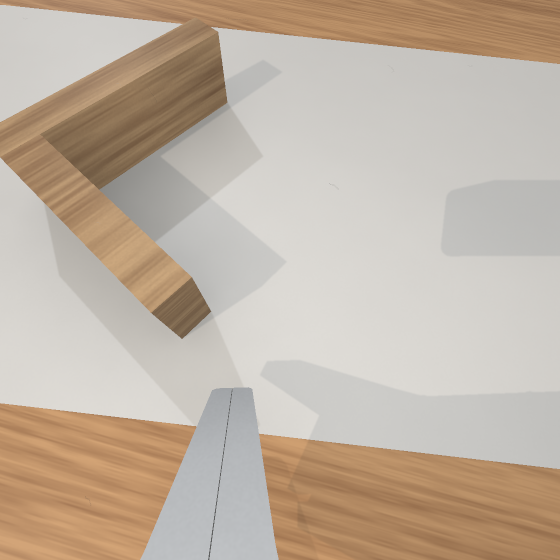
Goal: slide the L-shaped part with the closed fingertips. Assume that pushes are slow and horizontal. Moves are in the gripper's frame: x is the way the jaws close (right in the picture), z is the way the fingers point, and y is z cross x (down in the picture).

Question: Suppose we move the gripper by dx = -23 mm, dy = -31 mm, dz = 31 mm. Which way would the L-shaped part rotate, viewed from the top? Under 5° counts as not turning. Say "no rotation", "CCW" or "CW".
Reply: no rotation
